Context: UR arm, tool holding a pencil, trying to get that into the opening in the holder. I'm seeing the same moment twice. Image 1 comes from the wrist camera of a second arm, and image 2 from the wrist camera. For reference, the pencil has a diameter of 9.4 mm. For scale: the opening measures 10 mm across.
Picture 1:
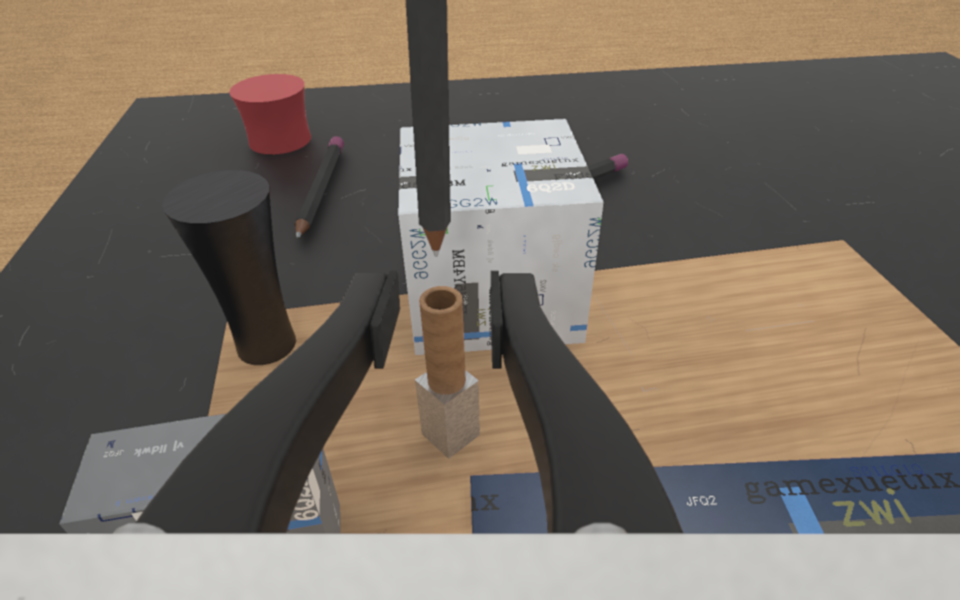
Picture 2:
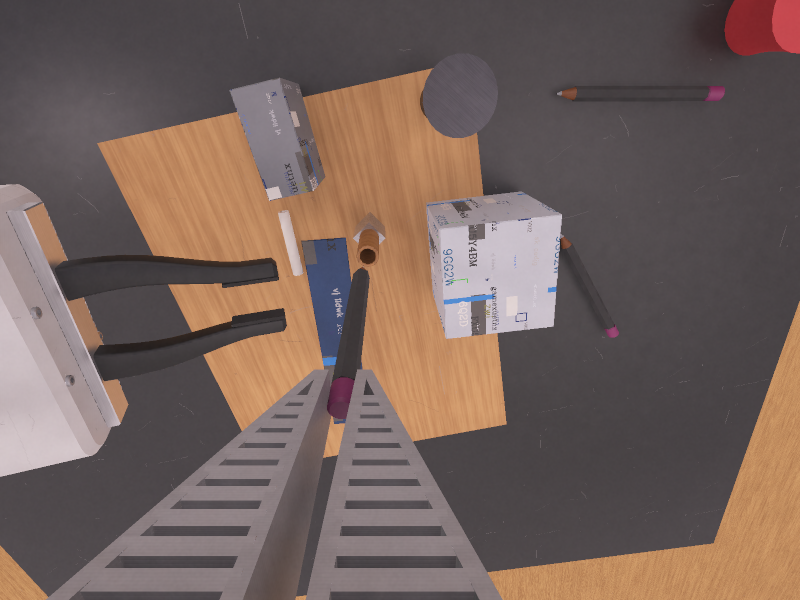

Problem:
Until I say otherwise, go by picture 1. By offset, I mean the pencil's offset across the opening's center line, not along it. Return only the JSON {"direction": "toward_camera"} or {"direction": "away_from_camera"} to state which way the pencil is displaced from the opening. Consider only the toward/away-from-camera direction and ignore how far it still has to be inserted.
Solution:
{"direction": "toward_camera"}
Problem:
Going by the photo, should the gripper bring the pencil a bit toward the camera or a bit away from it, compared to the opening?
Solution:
A bit away from the camera, 2.3 mm.
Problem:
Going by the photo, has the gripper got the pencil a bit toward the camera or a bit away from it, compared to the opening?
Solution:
A bit toward the camera, 2.3 mm.
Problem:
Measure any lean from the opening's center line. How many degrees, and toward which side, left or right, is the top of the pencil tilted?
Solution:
2 degrees, right
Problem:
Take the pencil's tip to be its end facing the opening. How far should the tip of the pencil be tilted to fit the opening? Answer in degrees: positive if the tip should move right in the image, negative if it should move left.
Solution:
+2°
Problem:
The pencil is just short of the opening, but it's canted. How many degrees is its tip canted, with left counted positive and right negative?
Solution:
+2°
